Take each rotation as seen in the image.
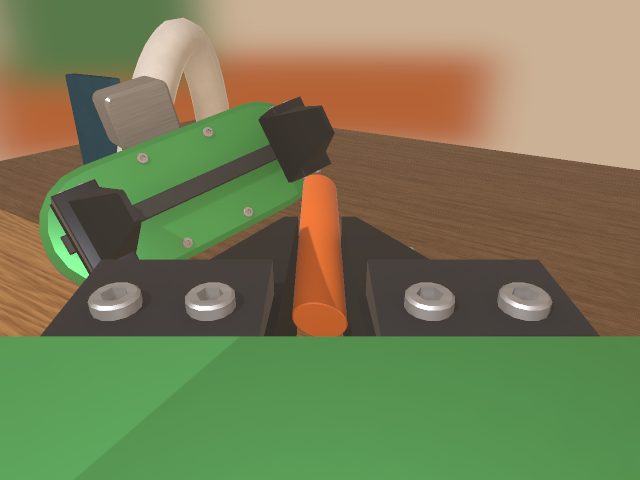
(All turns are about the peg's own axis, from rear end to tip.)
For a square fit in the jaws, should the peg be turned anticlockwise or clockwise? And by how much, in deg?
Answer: Anticlockwise, 22 degrees
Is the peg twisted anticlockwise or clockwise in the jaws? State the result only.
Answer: Clockwise
